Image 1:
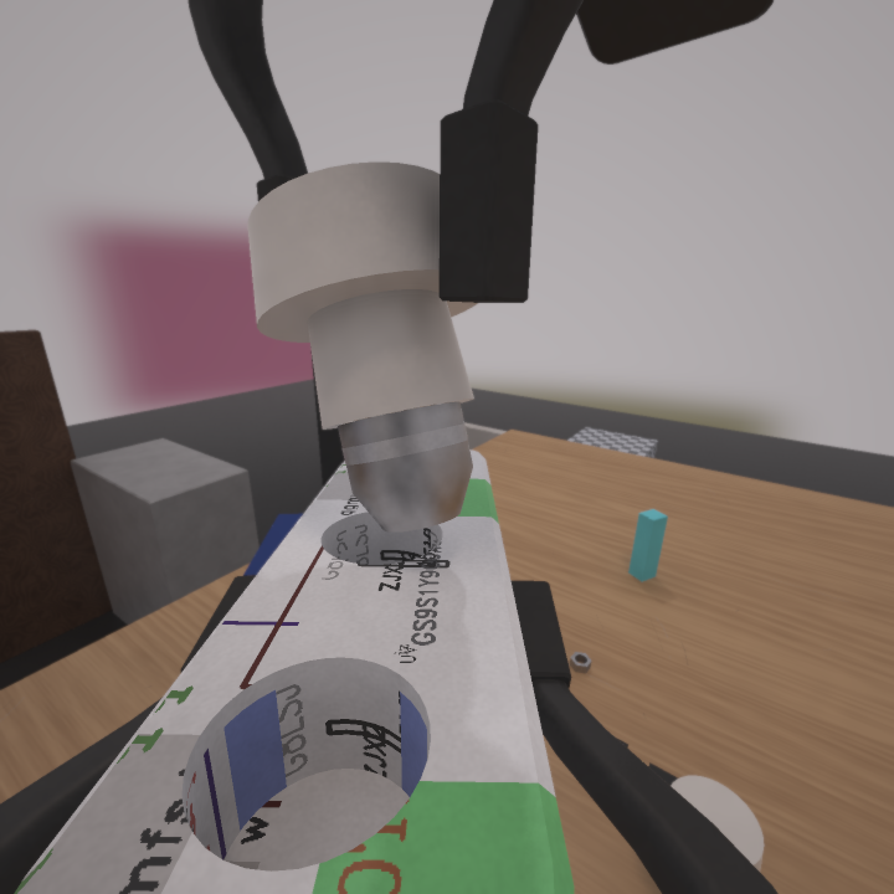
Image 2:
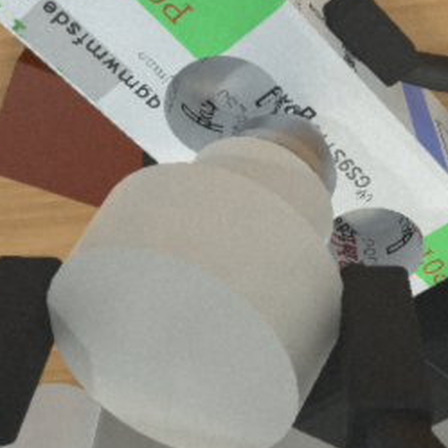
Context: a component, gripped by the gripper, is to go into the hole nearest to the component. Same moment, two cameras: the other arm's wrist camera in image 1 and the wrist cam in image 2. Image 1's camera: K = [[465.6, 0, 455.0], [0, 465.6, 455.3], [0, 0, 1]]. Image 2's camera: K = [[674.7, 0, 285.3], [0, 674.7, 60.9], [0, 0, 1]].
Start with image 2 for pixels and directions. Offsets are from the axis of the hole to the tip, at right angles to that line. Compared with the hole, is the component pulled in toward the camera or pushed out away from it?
Pushed out
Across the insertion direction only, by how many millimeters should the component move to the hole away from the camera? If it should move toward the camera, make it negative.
-1.2 mm
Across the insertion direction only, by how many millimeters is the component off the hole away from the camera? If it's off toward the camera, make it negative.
+1.2 mm
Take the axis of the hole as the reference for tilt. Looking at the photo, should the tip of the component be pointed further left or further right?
It should be pointed further left.
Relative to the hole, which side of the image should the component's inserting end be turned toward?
Left
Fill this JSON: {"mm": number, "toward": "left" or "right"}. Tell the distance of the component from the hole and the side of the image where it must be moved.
{"mm": 14.4, "toward": "left"}
